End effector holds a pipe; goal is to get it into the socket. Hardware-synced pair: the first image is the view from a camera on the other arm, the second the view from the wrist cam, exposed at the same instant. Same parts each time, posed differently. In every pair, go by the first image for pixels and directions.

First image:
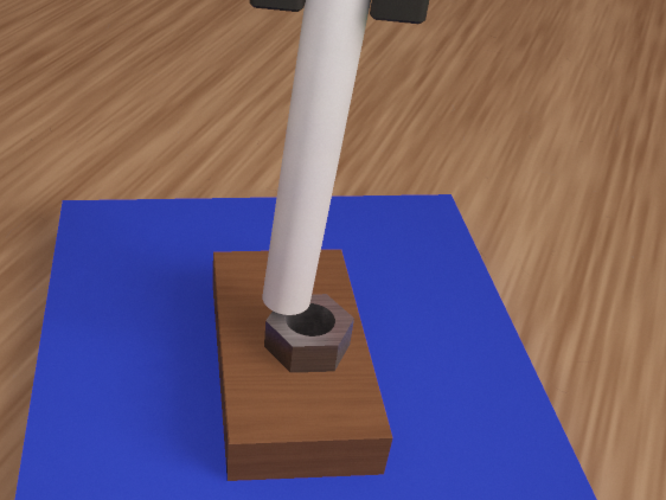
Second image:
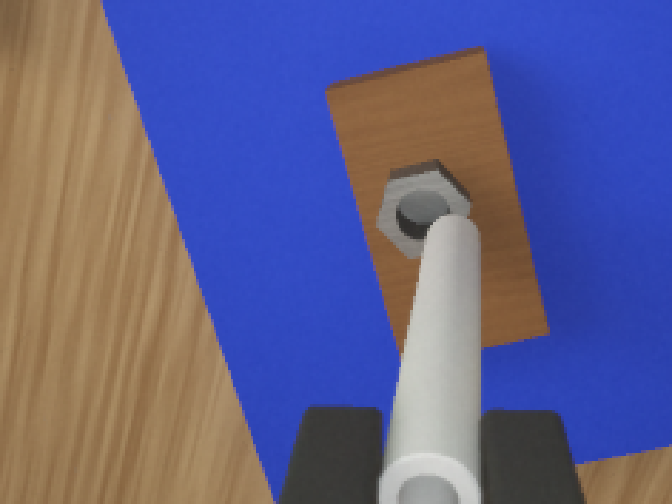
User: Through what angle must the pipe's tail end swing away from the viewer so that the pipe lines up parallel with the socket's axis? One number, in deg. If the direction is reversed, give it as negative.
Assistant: 1
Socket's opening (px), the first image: x=310, y=319
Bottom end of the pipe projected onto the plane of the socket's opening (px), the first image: x=286, y=301

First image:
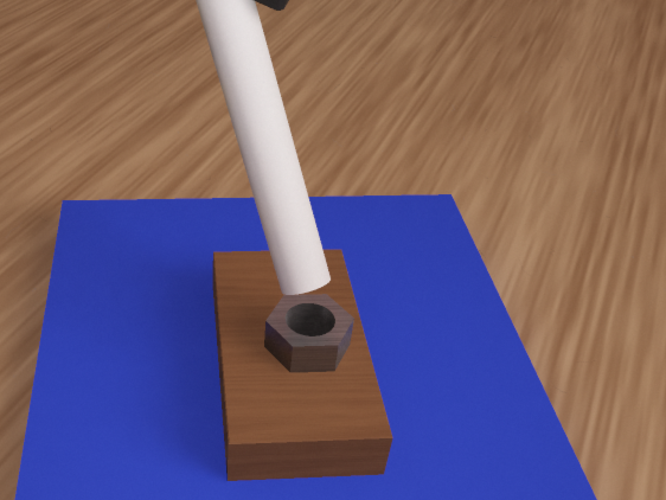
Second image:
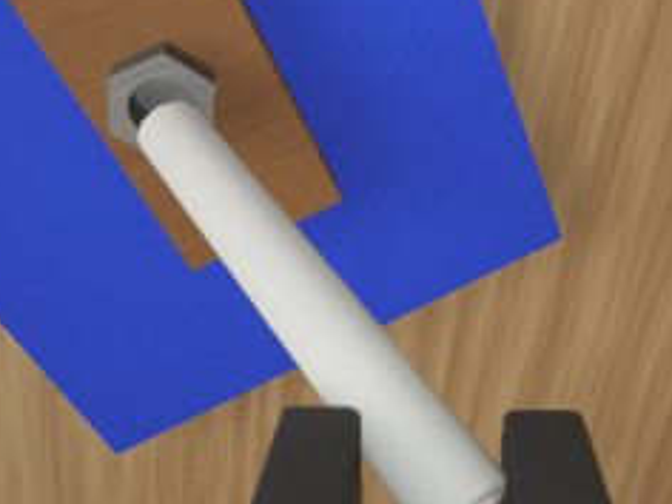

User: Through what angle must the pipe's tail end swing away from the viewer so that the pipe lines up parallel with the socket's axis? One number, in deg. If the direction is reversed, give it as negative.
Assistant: -22
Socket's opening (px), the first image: x=310, y=319
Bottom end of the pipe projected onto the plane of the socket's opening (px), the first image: x=302, y=315

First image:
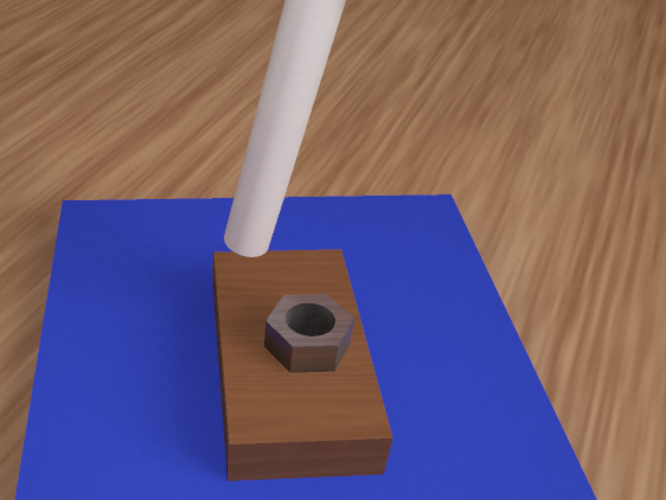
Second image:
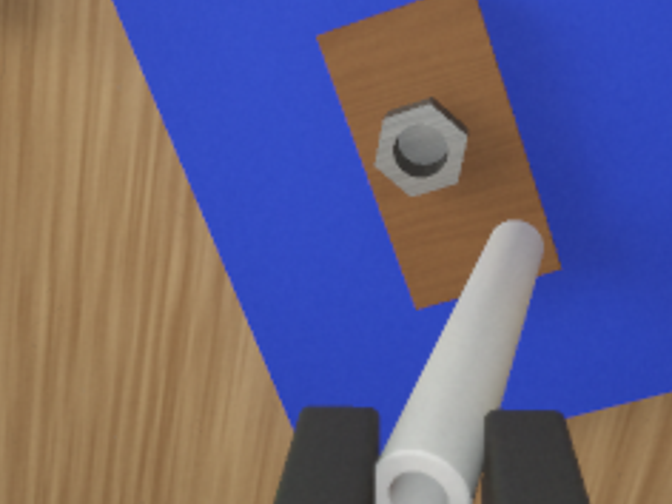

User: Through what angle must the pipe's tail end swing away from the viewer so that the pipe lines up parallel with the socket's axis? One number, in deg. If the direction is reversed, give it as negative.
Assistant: 3
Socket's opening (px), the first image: x=310, y=319
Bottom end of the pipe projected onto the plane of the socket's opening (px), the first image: x=245, y=256

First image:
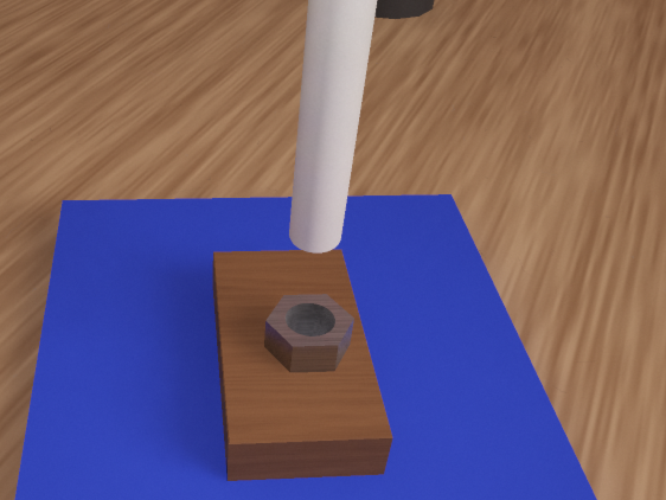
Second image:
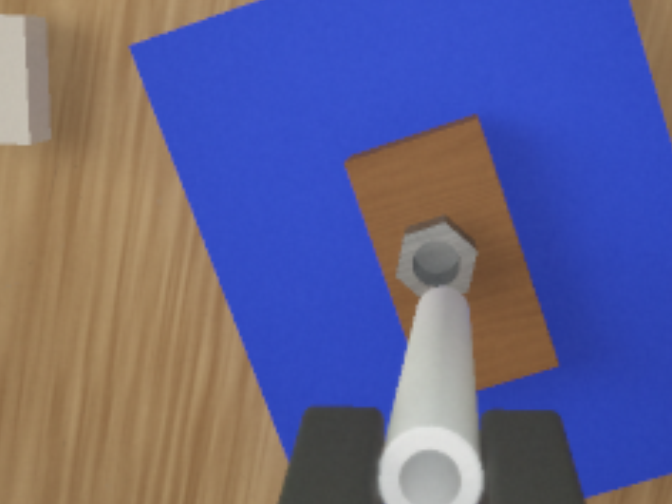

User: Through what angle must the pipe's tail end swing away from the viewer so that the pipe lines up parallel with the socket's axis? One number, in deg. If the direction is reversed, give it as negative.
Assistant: 8
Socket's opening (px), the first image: x=310, y=319
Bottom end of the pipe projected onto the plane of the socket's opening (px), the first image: x=307, y=305

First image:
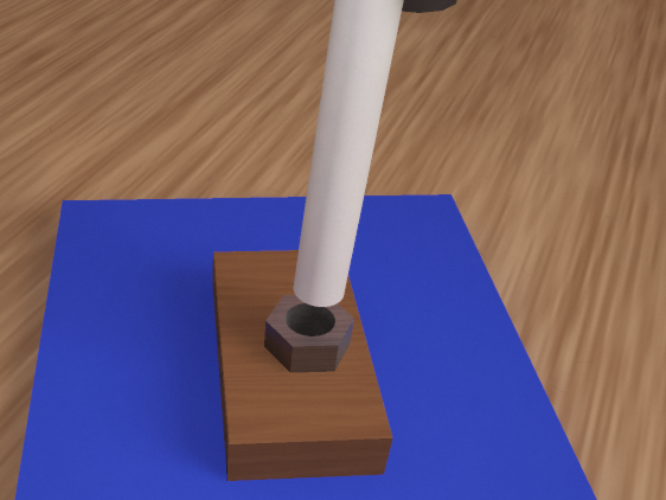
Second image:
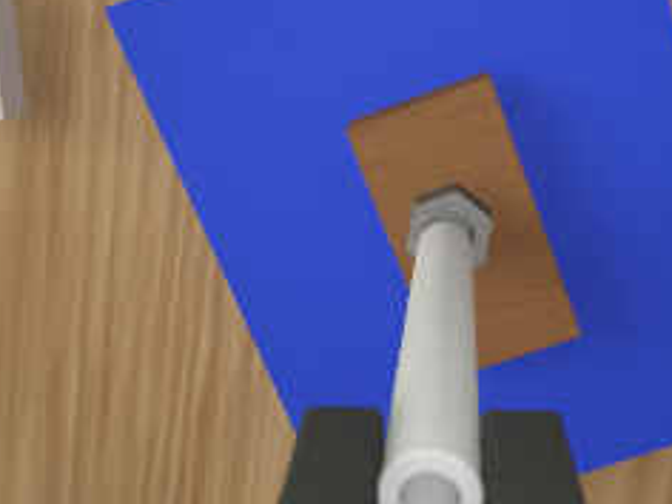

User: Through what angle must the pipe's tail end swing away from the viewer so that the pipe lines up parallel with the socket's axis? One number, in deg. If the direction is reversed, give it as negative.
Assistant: 0
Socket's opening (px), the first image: x=310, y=319
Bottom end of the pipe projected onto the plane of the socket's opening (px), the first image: x=314, y=321

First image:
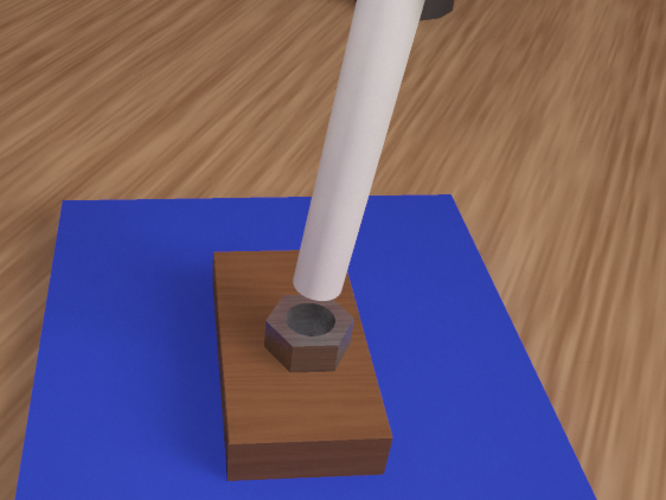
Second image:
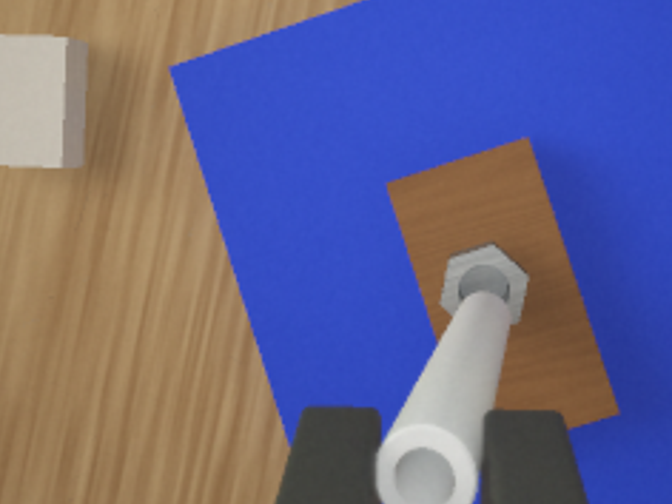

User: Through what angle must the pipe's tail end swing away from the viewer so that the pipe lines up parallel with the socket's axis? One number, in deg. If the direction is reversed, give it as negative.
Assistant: 1
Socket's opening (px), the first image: x=310, y=319
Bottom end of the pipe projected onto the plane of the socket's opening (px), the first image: x=314, y=307
